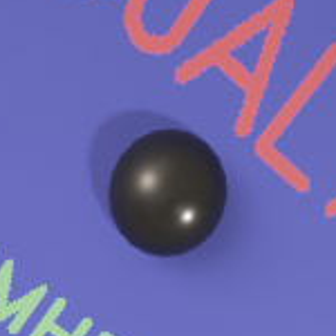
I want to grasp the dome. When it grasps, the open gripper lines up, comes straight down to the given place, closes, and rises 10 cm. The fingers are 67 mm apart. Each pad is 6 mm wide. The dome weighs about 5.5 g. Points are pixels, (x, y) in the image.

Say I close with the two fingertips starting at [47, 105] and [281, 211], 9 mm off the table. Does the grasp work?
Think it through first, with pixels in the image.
Way in: clear.
The fingers overlap it by 6 mm from their tips.
They meet a corner or a slope.
That's too steep for friction to hold.
Answer: No
